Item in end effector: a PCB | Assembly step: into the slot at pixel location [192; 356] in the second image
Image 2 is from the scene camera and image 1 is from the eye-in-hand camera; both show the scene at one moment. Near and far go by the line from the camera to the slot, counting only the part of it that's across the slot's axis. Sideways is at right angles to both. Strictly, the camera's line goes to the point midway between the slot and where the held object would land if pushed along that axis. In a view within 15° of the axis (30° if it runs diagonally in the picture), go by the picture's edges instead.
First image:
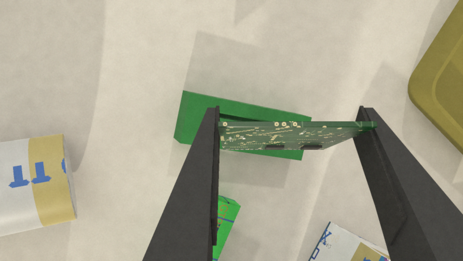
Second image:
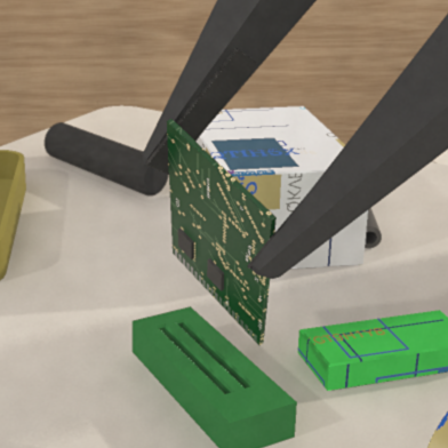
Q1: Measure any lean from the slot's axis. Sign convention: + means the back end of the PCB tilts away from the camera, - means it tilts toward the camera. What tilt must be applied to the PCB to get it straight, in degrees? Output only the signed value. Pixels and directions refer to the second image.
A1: +30
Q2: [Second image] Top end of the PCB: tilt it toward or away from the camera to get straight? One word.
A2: away
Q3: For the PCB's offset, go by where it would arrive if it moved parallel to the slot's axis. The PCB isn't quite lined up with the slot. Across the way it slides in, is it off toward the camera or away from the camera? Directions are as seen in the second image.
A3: away
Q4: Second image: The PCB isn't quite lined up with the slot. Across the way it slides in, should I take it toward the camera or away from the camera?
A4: toward
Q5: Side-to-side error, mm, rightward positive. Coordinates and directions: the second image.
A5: 7 mm
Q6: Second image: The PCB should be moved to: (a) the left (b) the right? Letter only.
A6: a
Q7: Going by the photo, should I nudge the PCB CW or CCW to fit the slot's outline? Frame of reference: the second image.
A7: Nudge it 9° CW.
